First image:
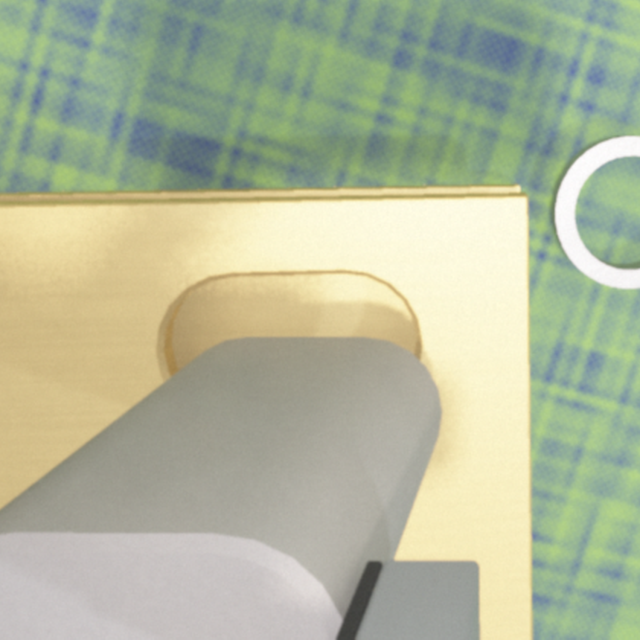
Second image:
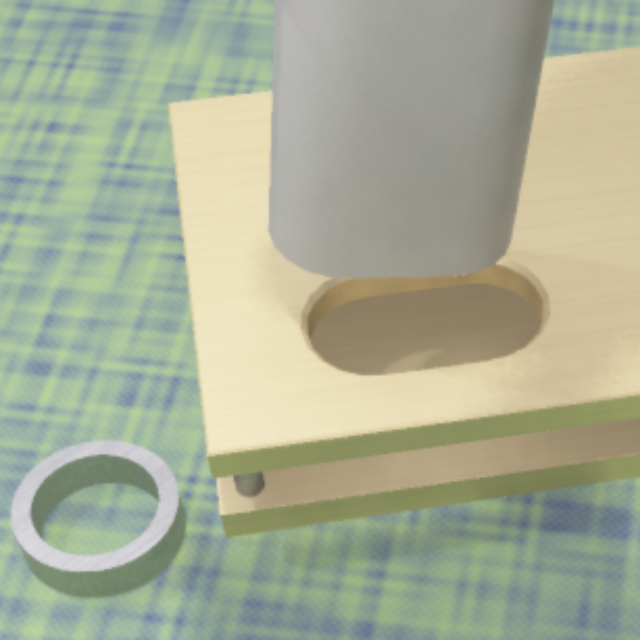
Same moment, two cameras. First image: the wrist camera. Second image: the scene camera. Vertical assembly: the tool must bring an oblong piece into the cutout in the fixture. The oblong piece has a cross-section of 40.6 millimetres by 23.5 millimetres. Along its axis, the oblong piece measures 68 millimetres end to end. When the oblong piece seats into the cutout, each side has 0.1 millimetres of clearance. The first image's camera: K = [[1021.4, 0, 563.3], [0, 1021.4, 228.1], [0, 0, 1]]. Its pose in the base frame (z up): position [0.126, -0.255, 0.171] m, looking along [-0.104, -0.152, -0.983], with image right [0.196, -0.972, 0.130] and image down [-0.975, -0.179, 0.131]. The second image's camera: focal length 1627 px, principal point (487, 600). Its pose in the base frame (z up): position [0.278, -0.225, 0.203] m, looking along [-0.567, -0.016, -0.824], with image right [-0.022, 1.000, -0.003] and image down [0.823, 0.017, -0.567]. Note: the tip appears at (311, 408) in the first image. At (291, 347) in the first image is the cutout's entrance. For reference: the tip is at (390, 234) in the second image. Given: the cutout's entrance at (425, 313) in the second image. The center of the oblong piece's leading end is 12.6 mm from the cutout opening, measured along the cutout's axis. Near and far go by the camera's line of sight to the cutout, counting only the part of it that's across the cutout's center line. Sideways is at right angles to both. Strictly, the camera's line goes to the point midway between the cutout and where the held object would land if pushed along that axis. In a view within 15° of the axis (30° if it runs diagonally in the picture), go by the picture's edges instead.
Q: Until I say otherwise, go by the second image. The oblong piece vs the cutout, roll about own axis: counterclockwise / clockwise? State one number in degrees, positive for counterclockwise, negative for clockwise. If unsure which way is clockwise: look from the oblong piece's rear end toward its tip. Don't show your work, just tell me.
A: 0
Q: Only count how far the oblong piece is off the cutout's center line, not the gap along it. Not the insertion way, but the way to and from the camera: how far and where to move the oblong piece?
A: 6.1 mm closer to the camera
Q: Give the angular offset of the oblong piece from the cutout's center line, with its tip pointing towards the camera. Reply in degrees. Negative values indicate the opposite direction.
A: 2
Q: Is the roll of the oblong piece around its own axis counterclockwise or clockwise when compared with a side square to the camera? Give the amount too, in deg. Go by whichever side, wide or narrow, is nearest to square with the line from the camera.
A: counterclockwise, 12 degrees
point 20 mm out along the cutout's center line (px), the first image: (273, 381)
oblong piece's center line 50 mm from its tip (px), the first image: (192, 564)
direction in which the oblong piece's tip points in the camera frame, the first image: [0.01, -0.16, 0.99]
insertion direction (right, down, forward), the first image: [-0.13, -0.13, 0.98]
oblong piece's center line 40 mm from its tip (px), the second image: (412, 22)
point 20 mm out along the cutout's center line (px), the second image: (421, 224)
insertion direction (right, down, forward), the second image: [0.00, 0.57, 0.82]
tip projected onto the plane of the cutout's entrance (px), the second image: (394, 289)
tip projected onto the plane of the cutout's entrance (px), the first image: (320, 385)
